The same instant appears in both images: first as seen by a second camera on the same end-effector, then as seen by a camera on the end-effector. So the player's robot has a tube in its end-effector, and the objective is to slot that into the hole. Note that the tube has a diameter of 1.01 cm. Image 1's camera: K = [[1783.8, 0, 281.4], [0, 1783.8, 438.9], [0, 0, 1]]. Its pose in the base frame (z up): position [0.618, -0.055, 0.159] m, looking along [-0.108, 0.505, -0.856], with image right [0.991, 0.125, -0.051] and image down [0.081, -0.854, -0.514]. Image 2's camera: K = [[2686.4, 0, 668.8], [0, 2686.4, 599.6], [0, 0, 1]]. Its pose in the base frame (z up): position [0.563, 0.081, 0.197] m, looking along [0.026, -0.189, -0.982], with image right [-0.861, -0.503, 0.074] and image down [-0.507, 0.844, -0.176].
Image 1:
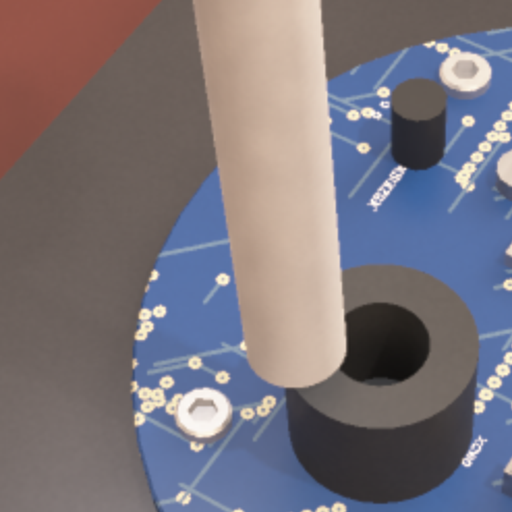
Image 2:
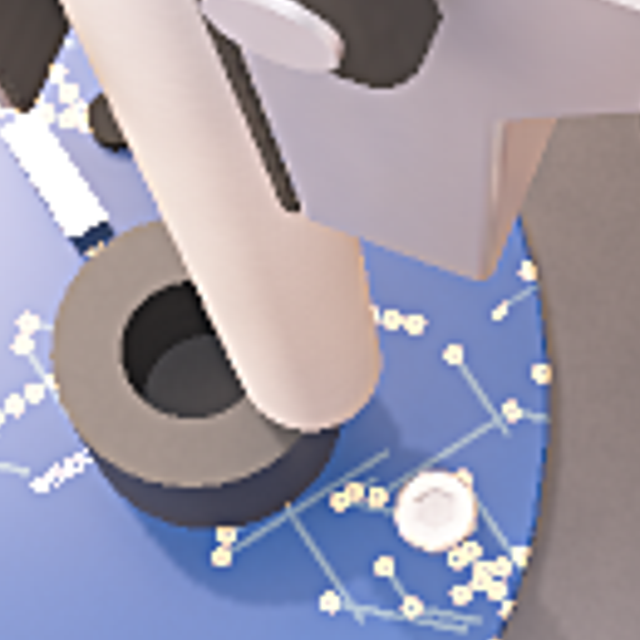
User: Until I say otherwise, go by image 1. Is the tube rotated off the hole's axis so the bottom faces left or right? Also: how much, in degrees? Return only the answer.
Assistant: 1.4 deg right

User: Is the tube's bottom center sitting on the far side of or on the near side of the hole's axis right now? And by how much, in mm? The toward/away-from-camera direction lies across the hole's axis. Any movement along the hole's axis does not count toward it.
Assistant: 1.9 mm to the near side

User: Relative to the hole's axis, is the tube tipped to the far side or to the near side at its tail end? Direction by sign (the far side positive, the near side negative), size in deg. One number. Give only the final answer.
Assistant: 3.9

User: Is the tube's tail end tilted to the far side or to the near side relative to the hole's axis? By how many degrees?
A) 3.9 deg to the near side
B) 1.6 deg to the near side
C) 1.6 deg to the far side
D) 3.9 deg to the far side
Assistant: D

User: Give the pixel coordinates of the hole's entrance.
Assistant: (379,343)

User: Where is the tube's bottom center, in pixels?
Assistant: (296,347)

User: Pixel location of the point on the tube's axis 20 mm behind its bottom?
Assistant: (281,213)

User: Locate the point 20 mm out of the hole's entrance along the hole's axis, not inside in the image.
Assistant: (378,223)

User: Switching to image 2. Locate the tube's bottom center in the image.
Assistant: (309,360)

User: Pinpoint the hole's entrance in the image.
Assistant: (192,349)

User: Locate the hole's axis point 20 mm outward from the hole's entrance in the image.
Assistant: (161,267)

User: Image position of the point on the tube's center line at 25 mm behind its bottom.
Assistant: (284,282)

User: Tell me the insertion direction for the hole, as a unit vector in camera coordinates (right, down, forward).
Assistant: [-0.07, 0.18, 0.98]

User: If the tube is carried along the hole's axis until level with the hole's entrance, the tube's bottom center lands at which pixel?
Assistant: (312,370)

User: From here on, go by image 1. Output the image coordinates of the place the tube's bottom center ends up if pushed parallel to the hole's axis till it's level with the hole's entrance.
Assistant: (297,363)

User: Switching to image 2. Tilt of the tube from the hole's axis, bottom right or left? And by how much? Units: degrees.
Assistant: 1.4 deg right
